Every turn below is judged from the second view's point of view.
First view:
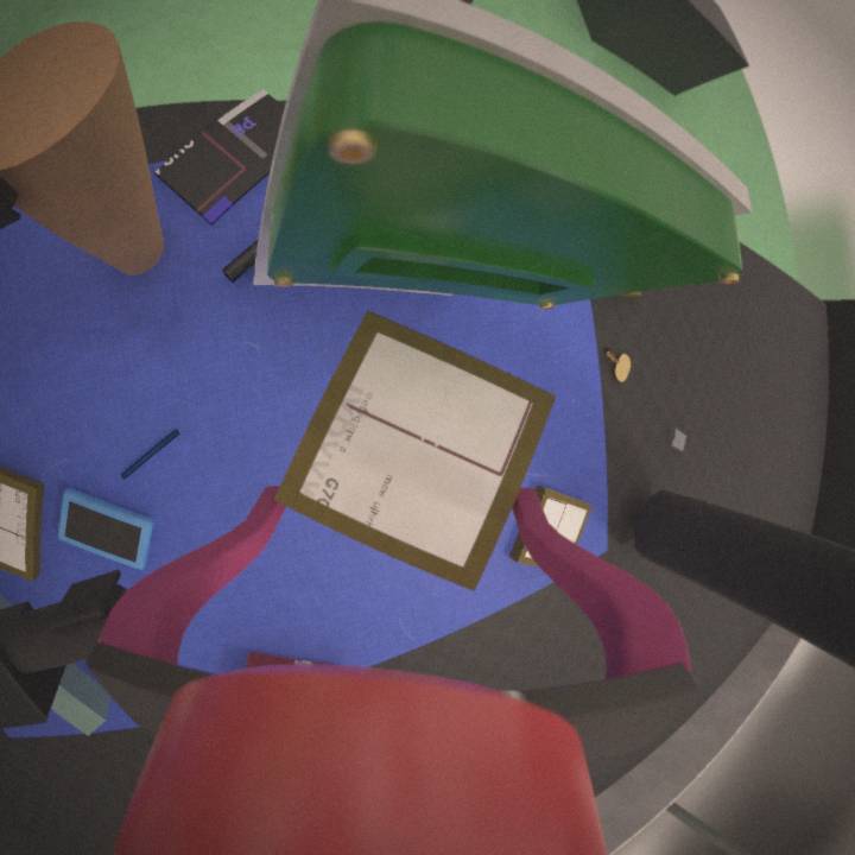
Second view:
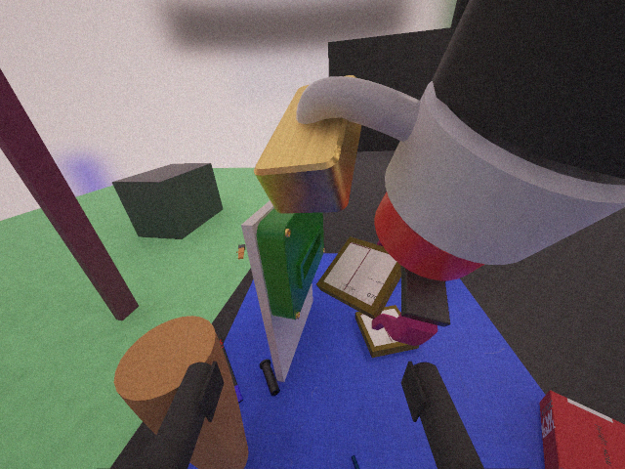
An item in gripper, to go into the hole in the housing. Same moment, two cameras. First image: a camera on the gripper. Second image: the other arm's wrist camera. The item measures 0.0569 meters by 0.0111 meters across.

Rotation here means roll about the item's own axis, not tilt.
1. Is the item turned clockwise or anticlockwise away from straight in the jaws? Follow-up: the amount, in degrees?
Clockwise, 4°
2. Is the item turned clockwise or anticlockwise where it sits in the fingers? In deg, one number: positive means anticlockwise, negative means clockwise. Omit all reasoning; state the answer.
-4
